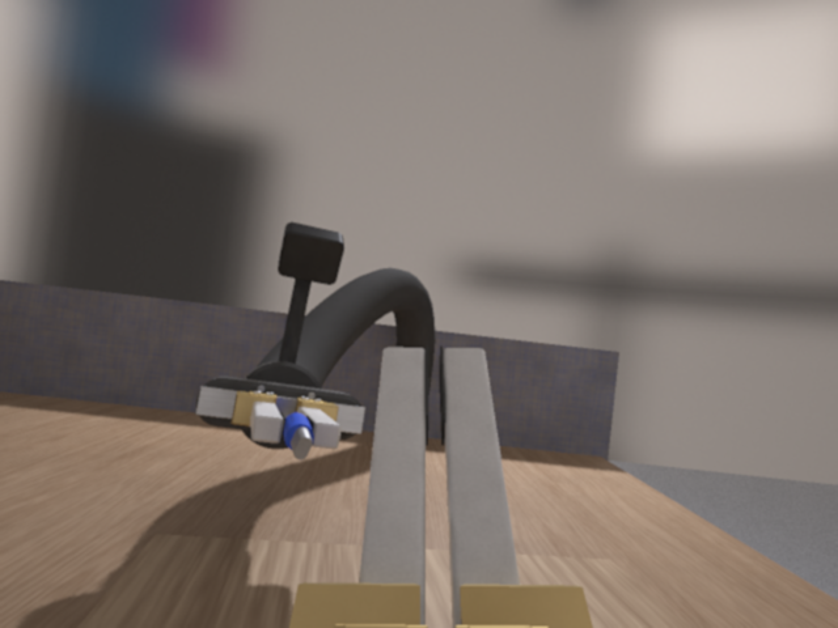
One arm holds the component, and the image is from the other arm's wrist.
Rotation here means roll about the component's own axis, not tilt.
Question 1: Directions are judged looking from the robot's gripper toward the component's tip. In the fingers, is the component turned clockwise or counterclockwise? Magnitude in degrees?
Counterclockwise, 15°
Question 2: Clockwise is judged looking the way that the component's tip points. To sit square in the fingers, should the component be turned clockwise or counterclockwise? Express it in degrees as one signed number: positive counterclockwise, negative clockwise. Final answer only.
-15
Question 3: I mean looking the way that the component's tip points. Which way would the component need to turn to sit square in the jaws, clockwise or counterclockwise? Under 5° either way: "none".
Clockwise
